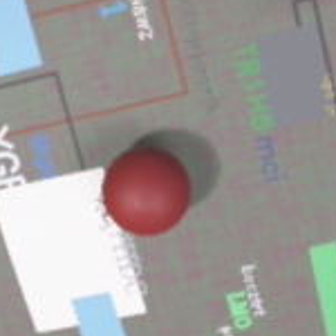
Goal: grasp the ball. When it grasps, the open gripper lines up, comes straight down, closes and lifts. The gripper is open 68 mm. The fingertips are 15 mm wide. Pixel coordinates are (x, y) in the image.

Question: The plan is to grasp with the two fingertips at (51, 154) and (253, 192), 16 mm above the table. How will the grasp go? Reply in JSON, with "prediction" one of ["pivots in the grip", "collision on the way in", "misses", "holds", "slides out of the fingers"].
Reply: {"prediction": "holds"}
